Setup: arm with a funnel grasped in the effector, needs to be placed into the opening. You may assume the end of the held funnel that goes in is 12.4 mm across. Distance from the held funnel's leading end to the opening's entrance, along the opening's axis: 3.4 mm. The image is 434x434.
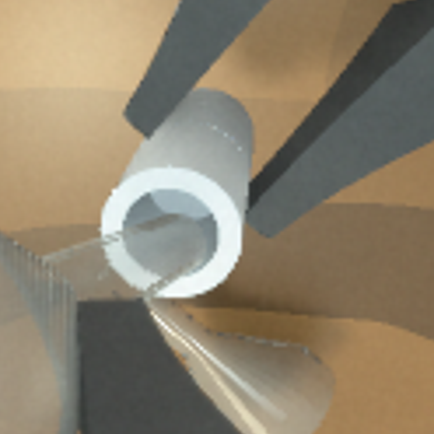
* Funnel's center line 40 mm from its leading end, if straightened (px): (135, 378)
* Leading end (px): (178, 242)
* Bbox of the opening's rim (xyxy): [121, 188, 219, 278]
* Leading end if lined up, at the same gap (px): (166, 242)
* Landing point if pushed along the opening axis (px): (180, 234)
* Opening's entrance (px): (169, 234)
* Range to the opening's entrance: 12.9 cm

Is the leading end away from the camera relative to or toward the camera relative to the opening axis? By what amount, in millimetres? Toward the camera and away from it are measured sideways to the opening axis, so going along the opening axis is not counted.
Toward, 1 mm
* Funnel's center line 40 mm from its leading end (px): (35, 313)
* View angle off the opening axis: 24°
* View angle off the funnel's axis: 28°

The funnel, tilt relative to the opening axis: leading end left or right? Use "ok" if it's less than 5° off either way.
Right

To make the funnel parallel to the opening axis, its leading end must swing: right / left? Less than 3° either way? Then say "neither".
Left

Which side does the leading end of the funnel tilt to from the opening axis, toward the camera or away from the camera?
Away
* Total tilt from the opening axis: 20°
